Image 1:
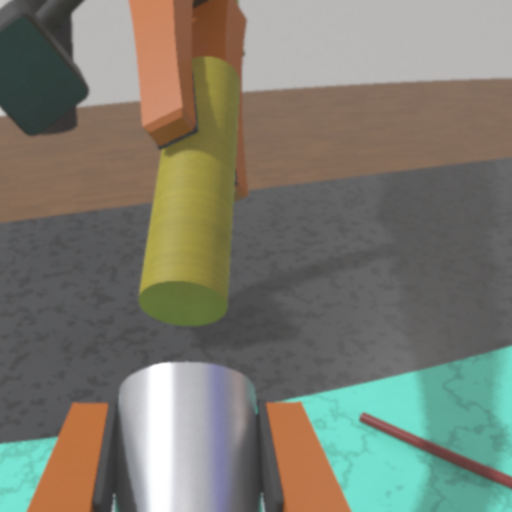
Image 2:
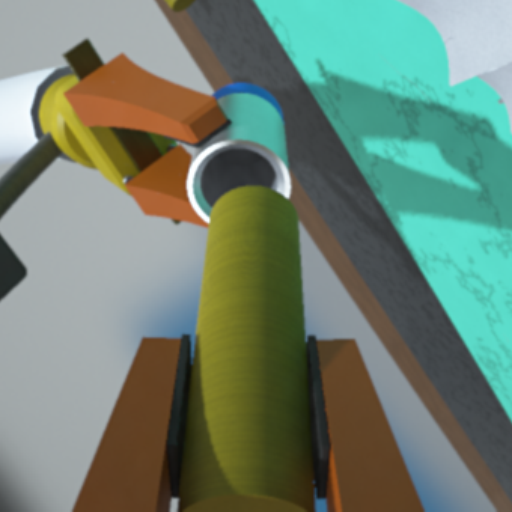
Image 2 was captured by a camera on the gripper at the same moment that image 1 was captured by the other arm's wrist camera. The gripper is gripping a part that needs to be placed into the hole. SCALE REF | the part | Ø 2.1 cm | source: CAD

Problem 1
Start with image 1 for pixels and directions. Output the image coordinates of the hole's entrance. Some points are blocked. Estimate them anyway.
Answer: [187, 394]
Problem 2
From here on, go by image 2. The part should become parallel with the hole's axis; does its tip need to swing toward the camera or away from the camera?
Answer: Away
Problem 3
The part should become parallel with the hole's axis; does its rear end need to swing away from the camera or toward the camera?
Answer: Toward
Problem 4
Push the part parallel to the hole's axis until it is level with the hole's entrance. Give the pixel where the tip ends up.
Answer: [254, 176]
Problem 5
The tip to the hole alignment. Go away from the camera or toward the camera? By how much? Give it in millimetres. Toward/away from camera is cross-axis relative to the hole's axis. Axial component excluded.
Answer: Away, 3.4 mm
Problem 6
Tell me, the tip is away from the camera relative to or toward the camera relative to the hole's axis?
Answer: Toward
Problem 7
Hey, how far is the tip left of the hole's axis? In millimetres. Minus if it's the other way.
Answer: -4.0
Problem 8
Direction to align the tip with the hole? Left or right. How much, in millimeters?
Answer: Left, 4.0 mm
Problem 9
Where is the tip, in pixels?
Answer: [254, 223]
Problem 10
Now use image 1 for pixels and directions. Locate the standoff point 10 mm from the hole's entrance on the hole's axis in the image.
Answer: [186, 353]
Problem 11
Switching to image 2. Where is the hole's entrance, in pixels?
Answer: [238, 187]
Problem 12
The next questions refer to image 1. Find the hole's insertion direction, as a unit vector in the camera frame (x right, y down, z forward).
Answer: [0.02, 0.73, -0.68]
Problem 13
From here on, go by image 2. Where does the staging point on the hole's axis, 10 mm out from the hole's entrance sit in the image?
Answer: [238, 204]
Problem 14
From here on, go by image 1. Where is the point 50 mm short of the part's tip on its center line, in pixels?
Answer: [199, 151]
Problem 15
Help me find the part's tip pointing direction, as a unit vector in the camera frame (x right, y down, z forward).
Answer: [-0.07, 0.78, -0.62]
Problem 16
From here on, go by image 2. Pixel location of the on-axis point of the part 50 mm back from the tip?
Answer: [249, 384]
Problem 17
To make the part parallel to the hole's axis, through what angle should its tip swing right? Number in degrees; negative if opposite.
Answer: -1
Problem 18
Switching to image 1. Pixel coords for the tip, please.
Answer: [182, 304]
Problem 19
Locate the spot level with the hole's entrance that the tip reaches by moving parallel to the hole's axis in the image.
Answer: [183, 405]
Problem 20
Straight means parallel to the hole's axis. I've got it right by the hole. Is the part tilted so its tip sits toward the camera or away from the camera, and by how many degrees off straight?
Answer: Tip away from the camera, 4°
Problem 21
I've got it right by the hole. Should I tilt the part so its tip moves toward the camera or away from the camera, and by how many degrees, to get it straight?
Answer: Tip toward the camera, 4°
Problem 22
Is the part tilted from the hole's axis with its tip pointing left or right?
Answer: Left
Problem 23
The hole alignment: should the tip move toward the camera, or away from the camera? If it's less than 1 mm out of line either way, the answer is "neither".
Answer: Toward
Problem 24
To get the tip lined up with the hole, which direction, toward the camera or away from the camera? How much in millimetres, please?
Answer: Toward, 5.2 mm
